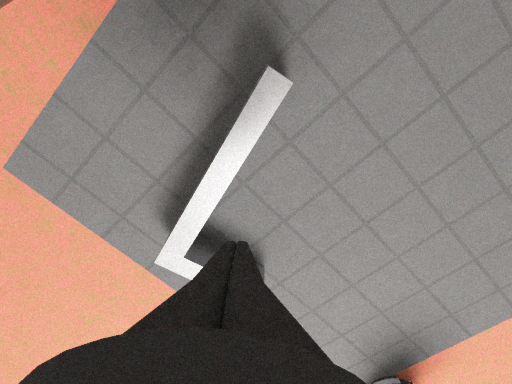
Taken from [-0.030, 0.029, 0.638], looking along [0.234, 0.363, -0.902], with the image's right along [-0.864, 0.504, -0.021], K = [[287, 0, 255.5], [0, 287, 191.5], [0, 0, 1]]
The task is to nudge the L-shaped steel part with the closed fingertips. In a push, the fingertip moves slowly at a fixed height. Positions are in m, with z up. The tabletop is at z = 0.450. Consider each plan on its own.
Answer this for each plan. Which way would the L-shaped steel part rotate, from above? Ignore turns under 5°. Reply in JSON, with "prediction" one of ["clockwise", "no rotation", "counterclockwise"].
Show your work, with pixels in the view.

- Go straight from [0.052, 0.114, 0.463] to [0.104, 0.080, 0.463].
Center of mass: [219, 207]
Path: [222, 231] to [137, 226]
Looking along the push, its line passes 0.022 m left of the center of mass.
Pushing on the left turns it clockwise.
Answer: {"prediction": "clockwise"}

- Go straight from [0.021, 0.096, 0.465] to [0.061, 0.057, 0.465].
Center of mass: [219, 207]
Path: [245, 195] to [162, 175]
Looking along the push, its line passes 0.013 m right of the center of mass.
Pushing on the right turns it counterclockwise.
Answer: {"prediction": "counterclockwise"}
